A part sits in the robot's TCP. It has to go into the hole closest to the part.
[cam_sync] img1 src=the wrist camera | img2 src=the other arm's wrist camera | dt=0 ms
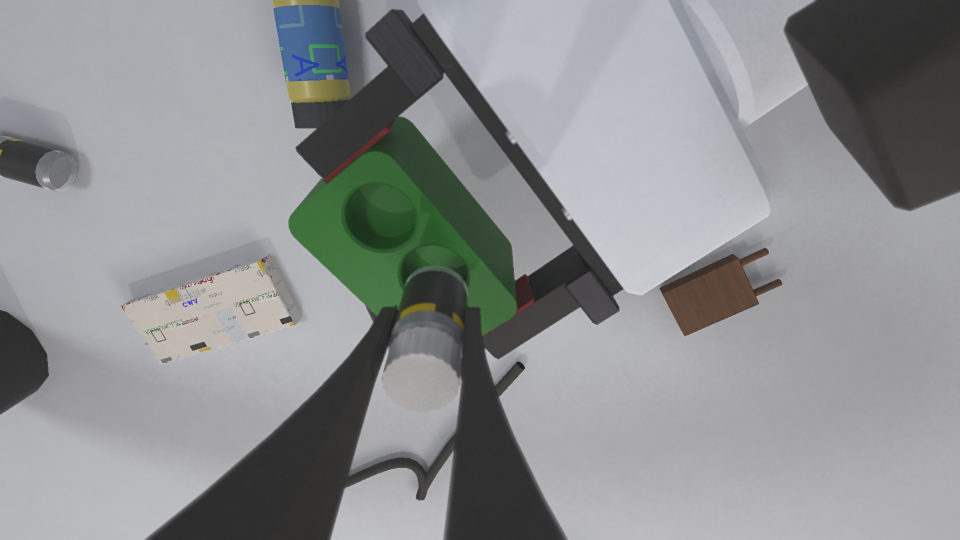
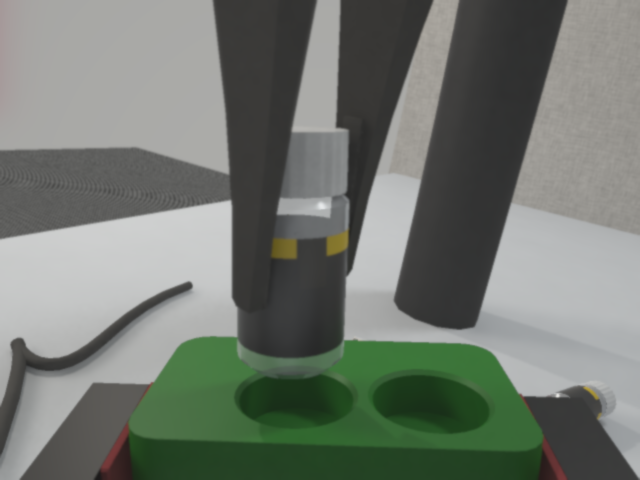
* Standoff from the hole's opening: 9 mm
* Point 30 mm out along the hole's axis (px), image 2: [297, 265]
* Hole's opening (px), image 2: [296, 393]
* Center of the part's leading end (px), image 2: [290, 358]

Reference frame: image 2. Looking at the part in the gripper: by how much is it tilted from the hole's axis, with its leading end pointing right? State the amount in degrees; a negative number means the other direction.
0
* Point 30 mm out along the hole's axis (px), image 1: [425, 324]
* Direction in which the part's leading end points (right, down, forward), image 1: [0.02, -0.50, 0.87]
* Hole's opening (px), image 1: [433, 276]

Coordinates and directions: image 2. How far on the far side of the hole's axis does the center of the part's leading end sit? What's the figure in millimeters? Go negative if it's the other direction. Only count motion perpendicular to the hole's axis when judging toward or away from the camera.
-1
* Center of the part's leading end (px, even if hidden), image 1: [436, 290]
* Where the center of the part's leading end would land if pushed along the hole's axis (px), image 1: [438, 276]
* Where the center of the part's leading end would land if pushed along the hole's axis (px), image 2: [290, 397]
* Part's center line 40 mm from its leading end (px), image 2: [292, 174]

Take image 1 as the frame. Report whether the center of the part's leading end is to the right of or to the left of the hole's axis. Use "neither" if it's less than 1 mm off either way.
Right

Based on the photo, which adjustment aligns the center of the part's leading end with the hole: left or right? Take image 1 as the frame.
Left
